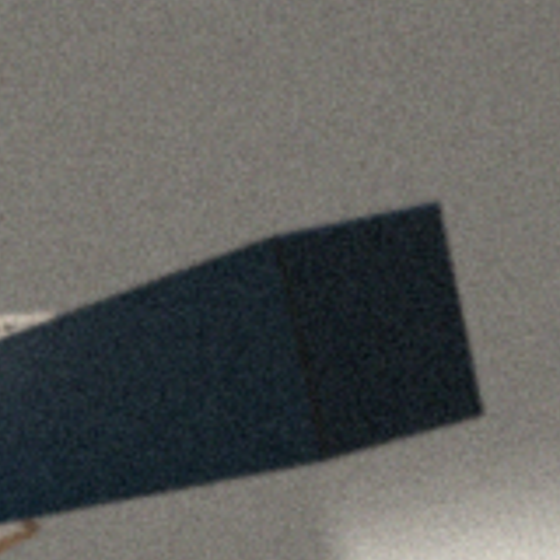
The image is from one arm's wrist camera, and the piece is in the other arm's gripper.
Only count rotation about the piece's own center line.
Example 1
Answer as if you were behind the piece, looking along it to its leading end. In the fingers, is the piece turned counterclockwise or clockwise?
clockwise
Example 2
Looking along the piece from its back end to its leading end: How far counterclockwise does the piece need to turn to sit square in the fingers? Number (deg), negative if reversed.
27
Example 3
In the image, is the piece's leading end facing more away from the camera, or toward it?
toward
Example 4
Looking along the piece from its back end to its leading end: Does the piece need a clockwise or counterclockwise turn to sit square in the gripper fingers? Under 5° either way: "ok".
counterclockwise
